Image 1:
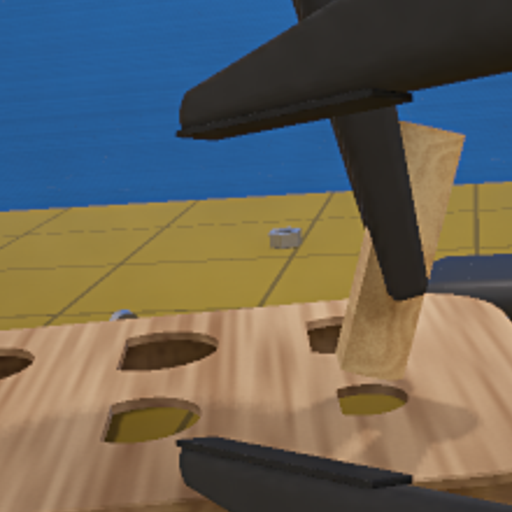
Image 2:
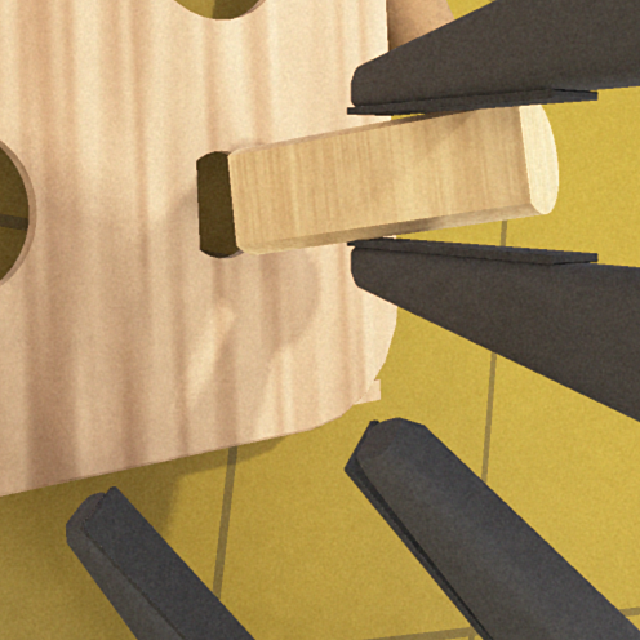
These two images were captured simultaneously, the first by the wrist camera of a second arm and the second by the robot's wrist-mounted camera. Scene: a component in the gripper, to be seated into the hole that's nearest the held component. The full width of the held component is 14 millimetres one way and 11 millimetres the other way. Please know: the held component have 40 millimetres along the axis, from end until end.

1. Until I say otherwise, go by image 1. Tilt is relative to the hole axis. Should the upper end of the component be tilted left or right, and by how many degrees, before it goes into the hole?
Left, 17 degrees

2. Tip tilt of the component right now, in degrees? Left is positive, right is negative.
+17°

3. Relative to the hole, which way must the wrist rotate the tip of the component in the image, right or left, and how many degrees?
Right, 17 degrees

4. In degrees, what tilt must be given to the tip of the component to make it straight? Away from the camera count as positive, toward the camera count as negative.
+7°

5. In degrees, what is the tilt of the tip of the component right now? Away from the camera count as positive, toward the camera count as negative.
-7°
